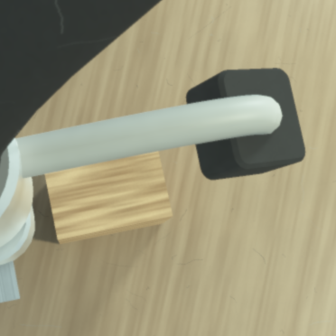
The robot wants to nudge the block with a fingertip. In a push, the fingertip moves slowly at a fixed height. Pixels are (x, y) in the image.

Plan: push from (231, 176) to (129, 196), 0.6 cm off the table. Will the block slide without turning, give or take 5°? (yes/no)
yes

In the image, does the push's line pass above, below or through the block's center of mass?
Through it

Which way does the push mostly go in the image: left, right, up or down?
left
